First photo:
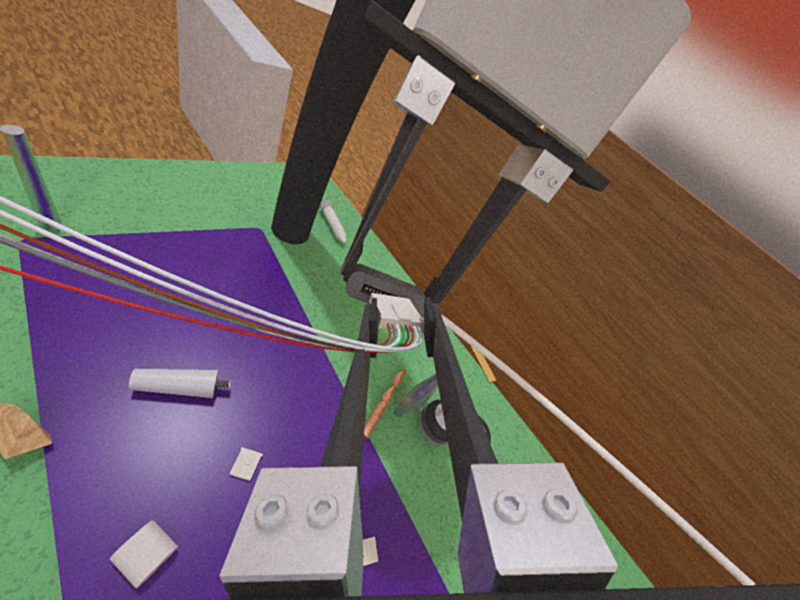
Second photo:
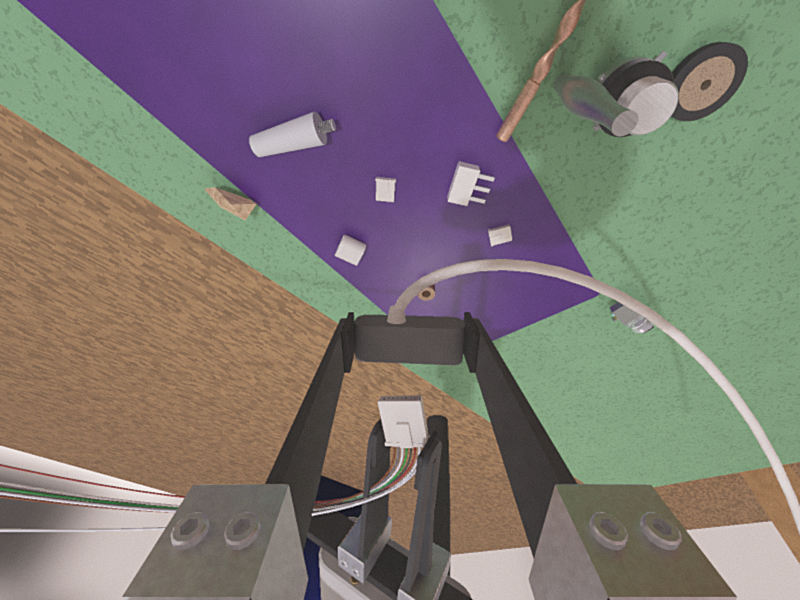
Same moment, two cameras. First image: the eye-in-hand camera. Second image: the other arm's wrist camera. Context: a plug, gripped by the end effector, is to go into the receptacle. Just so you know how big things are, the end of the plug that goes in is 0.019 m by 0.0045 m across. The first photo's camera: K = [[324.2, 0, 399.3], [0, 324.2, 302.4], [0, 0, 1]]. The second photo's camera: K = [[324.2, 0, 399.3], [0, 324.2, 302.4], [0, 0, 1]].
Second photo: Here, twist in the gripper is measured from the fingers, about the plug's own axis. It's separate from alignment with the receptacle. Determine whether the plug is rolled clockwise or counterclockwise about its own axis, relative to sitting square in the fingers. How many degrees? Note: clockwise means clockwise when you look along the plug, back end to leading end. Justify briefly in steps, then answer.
Across its leading end, its midline runs from (379,398) to (420,397)
Square in the fingers, that would run from (381,395) to (418,401)
So it's rolled about 17° clockwise
=> Clockwise, 17°
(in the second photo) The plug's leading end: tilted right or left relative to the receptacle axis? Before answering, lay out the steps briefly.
Leading end at (399,398)
20 mm back along its center line: (406,436)
If it were straight, that would be at (399,436)
The difference has a component of 7.7 px right
At about 2.2 px/mm, that's 7.7 / 2.2 = 3.5 mm
Its back end leans asin(3.5 / 20) = 10° that way, so its leading end points left
=> Left
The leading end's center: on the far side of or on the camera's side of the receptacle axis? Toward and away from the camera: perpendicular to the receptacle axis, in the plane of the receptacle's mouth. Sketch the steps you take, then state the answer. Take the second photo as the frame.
The second photo: leading end at (399,398), receptacle at (396,355)
The first photo: leading end at (389,300), receptacle at (379,294)
Let g be the gap along the axis, d the offset away from the second photo's camera, and s the offset to the right in the second photo
s ≈ 1.6 mm
In the second photo it looks 18.5 mm out along the axis: 0.9 g - 0.43 d = 18.5
In the first photo it looks 3.7 mm out along the axis: 0.37 g + 0.74 d + 0.56 s = 3.7
Solving: g = 18.1 mm, d = -5.2 mm
=> Camera's side
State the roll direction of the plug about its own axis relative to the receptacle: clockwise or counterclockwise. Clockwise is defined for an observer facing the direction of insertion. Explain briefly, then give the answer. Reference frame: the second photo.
Across its leading end, its midline runs from (379,398) to (420,397)
Matched to the receptacle, that would run from (378,400) to (421,395)
So it's rolled about 9° counterclockwise
=> Counterclockwise
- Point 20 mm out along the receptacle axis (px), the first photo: (381,309)
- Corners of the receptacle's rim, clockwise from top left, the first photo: (363,283), (397,296), (393,304), (360,291)
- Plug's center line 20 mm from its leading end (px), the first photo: (400,321)
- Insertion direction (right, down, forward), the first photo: [-0.12, -0.39, 0.91]
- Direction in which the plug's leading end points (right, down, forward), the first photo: [-0.27, -0.46, 0.85]
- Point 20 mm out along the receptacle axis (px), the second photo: (396,395)
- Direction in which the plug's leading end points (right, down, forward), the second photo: [-0.17, -0.94, -0.29]
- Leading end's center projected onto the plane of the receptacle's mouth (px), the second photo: (399,360)
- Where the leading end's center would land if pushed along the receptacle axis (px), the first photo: (386,287)
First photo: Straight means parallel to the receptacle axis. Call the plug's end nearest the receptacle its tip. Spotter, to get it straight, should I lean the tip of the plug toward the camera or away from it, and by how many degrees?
Away from the camera, 7°
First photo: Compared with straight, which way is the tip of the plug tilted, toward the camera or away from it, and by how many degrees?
Toward the camera, 7°
